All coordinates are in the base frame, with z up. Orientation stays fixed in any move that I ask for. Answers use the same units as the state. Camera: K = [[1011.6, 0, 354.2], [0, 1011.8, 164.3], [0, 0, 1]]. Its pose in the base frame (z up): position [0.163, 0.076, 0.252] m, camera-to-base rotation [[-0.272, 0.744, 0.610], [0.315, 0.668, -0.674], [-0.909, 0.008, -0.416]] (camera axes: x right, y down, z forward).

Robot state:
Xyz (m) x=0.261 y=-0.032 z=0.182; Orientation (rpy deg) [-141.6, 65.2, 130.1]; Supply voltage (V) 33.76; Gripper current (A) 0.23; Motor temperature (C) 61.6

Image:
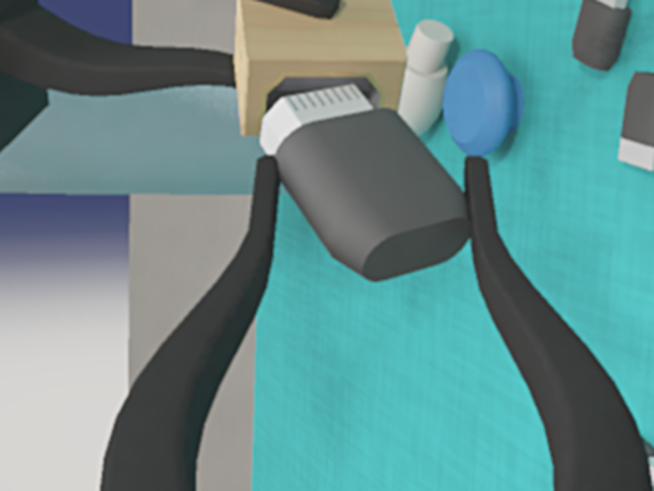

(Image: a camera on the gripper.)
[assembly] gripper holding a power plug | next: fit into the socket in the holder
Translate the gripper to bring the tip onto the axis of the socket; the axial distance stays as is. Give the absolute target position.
x=0.261 y=-0.032 z=0.180
